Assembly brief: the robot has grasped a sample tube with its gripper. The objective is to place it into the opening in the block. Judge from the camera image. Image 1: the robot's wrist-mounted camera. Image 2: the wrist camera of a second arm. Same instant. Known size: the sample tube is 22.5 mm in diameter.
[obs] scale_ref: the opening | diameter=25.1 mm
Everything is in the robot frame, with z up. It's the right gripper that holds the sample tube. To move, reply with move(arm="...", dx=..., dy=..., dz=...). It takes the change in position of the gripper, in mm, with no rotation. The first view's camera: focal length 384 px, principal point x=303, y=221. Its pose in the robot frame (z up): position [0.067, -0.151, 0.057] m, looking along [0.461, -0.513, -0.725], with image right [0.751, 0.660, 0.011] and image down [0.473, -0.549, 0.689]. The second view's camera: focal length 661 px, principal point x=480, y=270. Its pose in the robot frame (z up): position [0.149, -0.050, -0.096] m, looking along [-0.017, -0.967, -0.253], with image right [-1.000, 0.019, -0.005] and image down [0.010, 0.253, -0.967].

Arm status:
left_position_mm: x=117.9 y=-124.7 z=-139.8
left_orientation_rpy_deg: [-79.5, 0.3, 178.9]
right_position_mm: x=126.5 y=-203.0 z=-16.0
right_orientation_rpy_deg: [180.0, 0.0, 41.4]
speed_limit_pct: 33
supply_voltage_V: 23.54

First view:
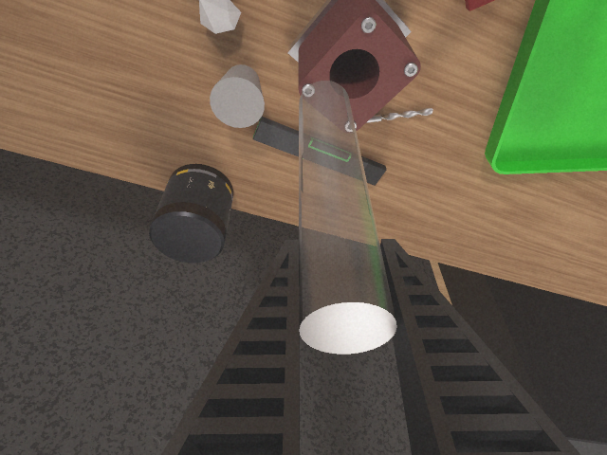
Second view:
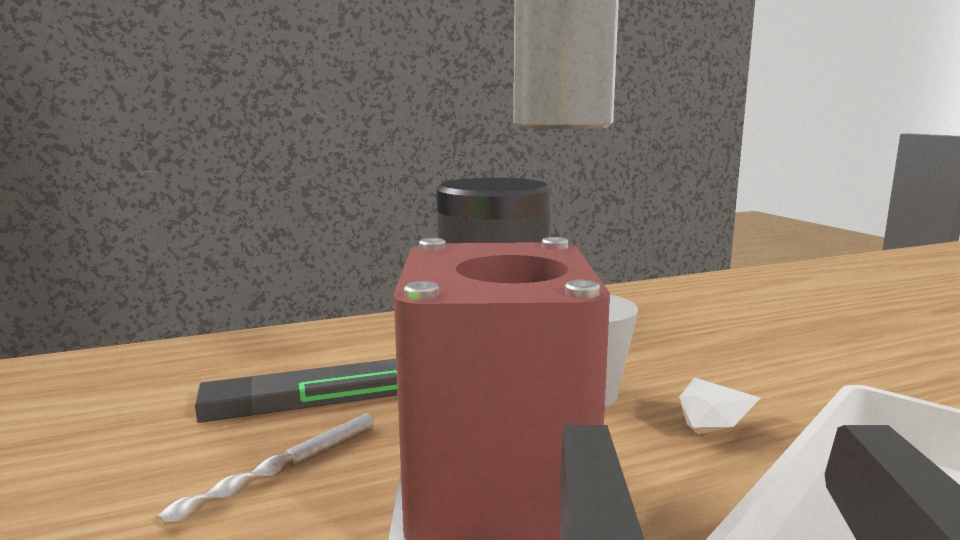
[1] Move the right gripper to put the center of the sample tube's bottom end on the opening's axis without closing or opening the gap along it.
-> move(arm="right", dx=12.1, dy=11.4, dz=0.0)

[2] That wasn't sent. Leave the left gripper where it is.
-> move(arm="left", dx=0.0, dy=0.0, dz=0.0)
